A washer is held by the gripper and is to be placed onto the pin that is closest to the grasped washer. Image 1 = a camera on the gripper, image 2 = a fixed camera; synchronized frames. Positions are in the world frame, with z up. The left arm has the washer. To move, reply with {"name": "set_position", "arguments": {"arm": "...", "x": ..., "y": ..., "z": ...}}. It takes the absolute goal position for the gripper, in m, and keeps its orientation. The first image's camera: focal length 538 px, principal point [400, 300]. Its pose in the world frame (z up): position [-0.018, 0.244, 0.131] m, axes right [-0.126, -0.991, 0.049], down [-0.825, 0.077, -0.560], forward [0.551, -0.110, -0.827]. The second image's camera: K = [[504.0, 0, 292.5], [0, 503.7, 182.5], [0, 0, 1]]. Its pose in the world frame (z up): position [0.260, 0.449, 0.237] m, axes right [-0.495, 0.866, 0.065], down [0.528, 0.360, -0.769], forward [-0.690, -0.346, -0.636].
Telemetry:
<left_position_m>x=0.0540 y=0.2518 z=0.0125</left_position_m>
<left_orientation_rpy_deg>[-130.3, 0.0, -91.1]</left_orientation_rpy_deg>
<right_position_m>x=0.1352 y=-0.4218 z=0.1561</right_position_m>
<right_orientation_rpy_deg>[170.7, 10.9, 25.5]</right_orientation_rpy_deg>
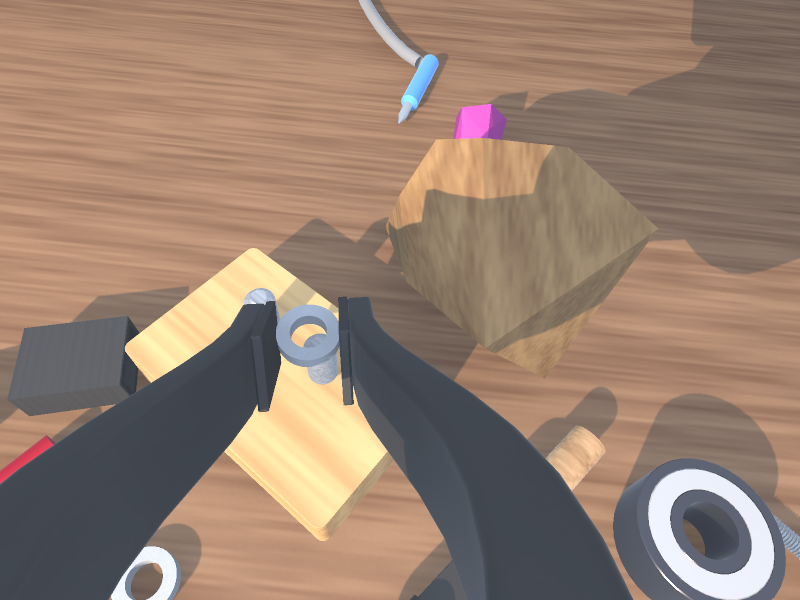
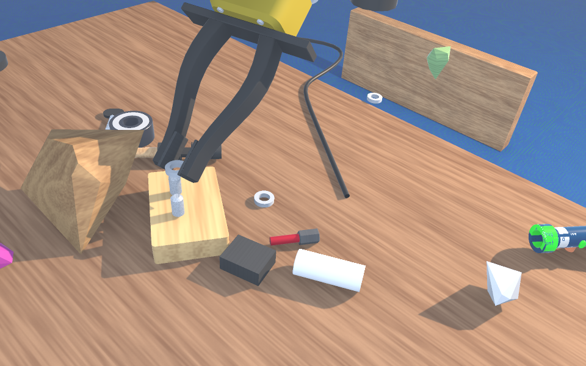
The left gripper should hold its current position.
{"name": "set_position", "arguments": {"arm": "left", "x": 0.0540, "y": 0.2518, "z": 0.0125}}
